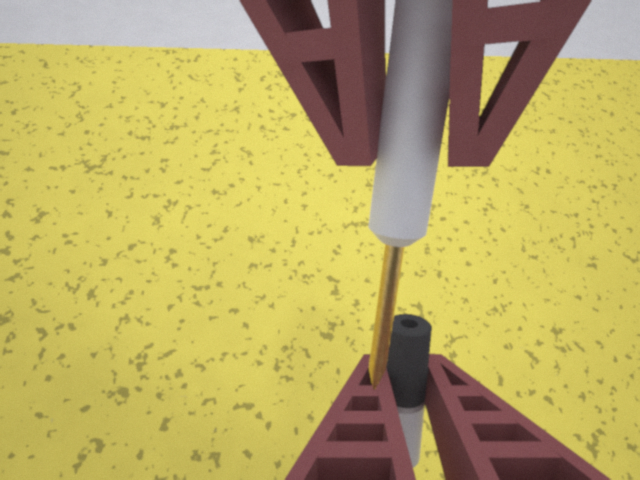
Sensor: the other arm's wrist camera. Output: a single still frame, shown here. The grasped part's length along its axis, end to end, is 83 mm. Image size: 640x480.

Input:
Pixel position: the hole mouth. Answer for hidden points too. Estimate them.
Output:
x=409, y=323

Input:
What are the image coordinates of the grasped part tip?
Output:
x=374, y=389

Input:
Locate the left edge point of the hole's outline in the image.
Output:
x=400, y=322

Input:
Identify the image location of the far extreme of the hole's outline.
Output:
x=409, y=319

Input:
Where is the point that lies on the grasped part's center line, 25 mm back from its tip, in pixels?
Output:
x=392, y=264

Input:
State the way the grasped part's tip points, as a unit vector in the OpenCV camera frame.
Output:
[-0.08, 0.94, 0.33]

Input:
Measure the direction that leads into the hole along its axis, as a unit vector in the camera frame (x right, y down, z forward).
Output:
[0.00, 0.95, 0.30]

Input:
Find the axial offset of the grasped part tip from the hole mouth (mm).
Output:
2.0

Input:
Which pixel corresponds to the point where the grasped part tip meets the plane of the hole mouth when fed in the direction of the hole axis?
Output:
x=373, y=397

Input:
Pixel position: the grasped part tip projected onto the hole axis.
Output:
x=409, y=316

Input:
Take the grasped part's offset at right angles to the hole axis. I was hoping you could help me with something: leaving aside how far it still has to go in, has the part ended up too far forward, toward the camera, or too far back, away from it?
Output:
forward

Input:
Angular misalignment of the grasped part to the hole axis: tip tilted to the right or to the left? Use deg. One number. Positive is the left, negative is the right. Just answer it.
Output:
4.6

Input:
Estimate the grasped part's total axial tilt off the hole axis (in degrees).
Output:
4.6
